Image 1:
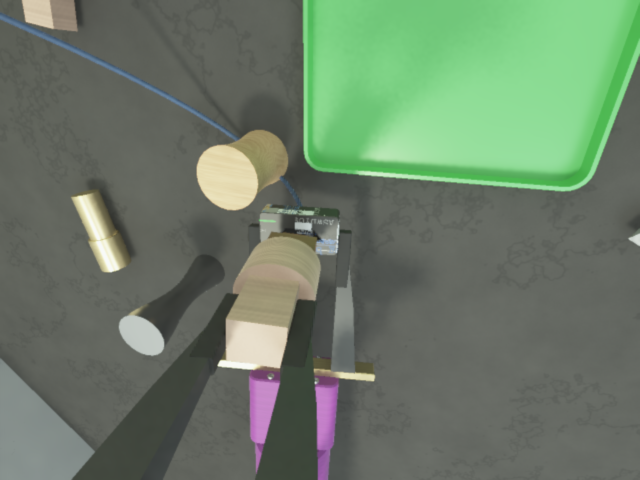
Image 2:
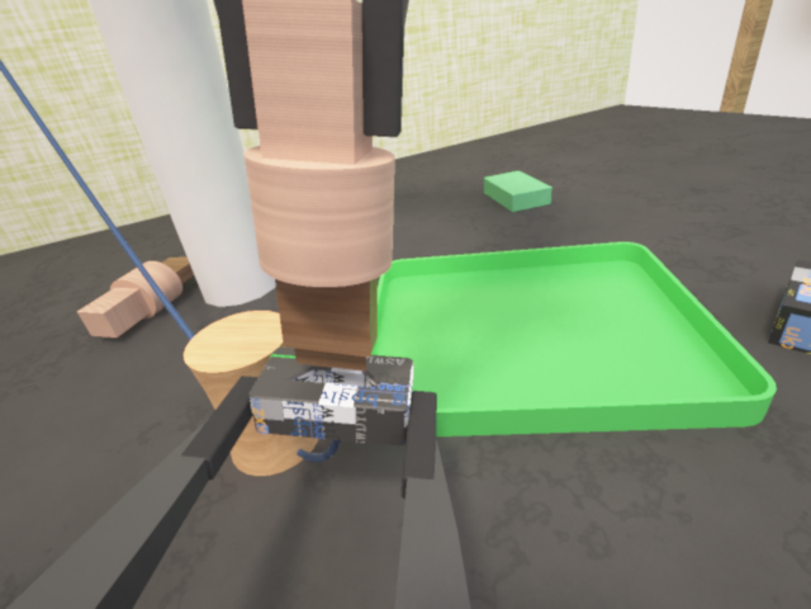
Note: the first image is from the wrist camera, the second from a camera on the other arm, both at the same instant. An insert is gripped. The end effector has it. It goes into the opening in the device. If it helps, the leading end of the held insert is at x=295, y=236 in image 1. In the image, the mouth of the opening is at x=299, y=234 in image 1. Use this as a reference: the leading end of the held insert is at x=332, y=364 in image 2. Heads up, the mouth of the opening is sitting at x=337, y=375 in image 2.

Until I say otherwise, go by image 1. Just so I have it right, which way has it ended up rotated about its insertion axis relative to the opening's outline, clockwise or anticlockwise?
Clockwise
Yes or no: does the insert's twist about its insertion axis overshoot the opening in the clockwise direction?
Yes
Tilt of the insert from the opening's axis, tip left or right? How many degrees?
0°
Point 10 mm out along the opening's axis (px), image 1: x=296, y=241
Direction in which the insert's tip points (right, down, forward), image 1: [0.09, -0.41, 0.91]
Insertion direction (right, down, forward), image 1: [0.09, -0.41, 0.91]
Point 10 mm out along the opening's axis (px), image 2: x=336, y=352
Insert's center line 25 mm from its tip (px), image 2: x=328, y=299
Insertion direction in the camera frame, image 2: [-0.04, 0.86, 0.50]
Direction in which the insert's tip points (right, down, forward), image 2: [-0.04, 0.86, 0.50]
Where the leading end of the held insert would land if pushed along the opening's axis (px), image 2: x=333, y=374
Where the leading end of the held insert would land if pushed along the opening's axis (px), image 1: x=296, y=233
